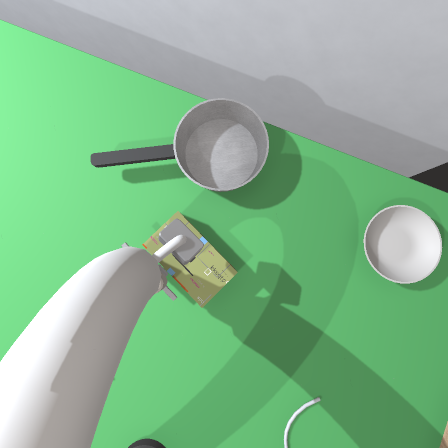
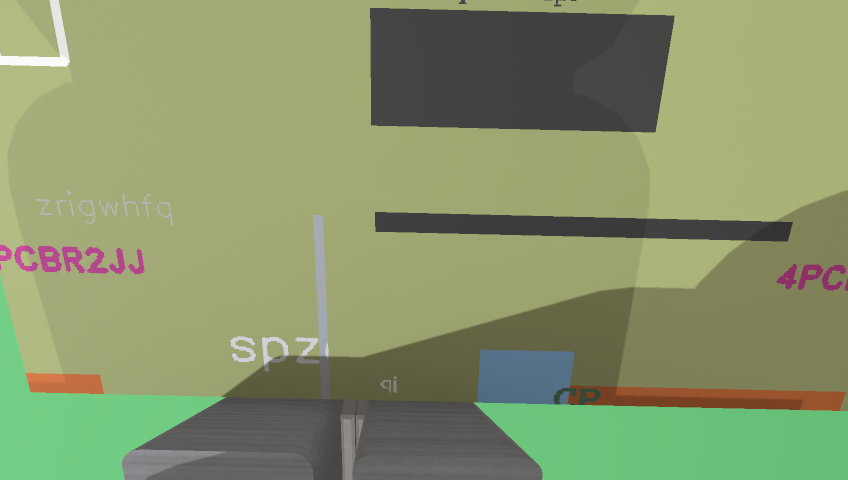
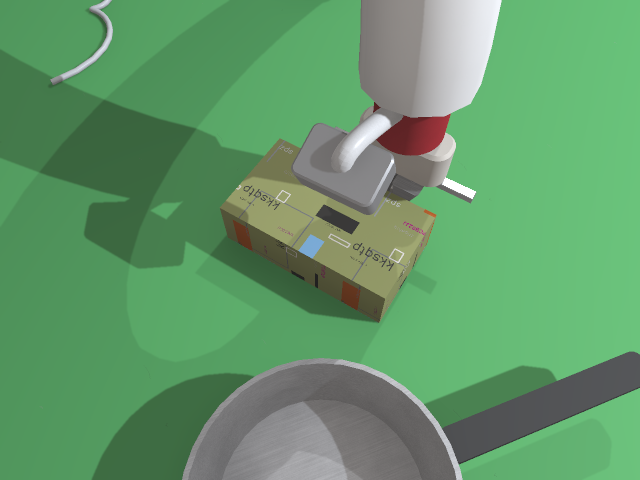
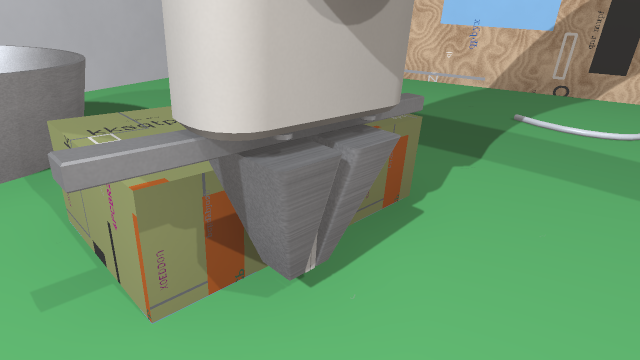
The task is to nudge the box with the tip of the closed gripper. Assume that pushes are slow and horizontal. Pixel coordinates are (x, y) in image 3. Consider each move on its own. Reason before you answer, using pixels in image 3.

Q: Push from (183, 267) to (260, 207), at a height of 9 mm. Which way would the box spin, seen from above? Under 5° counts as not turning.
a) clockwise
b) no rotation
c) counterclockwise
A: Center of mass: (327, 226)
Looking along the push, its line passes 61 mm left of the center of mass.
Pushing on the left turns it clockwise.
Answer: a

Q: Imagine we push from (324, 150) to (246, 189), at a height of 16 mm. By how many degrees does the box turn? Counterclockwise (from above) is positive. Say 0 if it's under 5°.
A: Center of mass: (327, 226)
Looking along the push, its line passes 73 mm right of the center of mass.
Pushing on the right turns it counterclockwise.
Answer: 33

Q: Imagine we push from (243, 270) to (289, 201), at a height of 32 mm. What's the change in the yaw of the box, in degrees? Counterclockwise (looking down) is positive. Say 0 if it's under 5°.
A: Center of mass: (327, 226)
Looking along the push, its line passes 36 mm left of the center of mass.
Pushing on the left turns it clockwise.
Answer: -27
